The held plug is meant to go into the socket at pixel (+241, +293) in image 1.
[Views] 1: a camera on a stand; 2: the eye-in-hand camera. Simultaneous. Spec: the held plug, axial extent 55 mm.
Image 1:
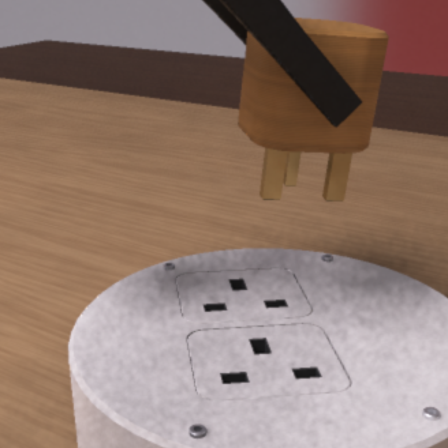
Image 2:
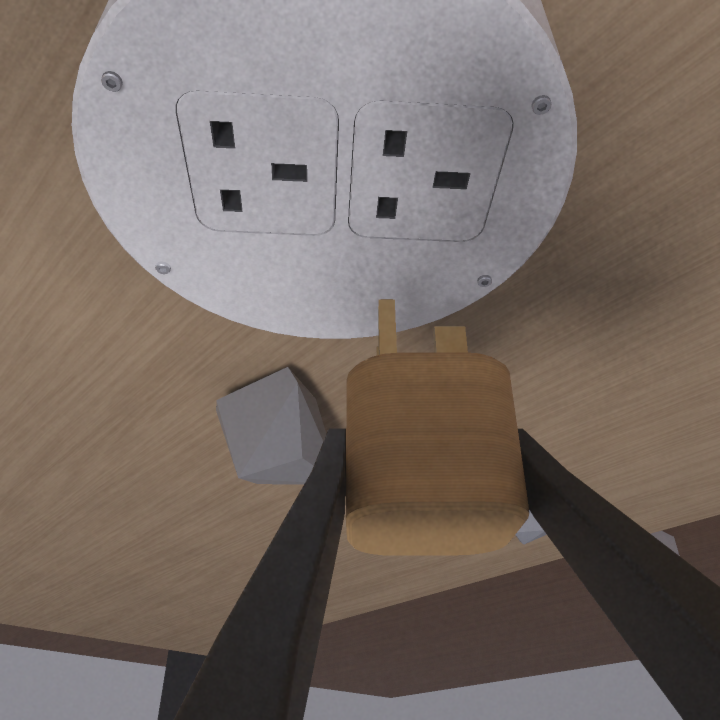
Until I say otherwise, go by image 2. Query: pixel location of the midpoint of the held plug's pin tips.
(420, 329)
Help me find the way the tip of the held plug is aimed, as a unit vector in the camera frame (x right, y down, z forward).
[-0.01, -0.86, 0.50]
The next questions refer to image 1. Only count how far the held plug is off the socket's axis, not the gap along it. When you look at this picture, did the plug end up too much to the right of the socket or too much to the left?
right
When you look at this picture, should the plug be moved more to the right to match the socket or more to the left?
left
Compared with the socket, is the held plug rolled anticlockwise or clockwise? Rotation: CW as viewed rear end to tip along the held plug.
Anticlockwise
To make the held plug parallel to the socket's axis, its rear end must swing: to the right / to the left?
Left
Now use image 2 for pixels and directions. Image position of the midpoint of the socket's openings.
(424, 179)
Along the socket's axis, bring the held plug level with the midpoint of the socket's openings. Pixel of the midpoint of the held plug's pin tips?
(413, 225)
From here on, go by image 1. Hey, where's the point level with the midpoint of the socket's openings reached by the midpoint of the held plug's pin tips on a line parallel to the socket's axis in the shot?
(287, 292)
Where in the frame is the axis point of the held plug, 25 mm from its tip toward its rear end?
(303, 118)
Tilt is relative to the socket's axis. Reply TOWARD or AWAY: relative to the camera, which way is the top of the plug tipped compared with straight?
AWAY
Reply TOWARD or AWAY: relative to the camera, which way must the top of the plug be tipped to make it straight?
TOWARD
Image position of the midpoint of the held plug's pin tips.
(293, 190)
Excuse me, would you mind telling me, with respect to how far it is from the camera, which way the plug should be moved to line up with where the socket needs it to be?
Nearer the camera
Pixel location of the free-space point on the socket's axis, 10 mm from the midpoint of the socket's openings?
(241, 269)
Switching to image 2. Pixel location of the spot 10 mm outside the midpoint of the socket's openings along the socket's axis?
(426, 203)
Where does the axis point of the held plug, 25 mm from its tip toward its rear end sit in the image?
(425, 414)
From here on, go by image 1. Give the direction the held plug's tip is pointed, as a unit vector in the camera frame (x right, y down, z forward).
[-0.08, 0.90, 0.43]
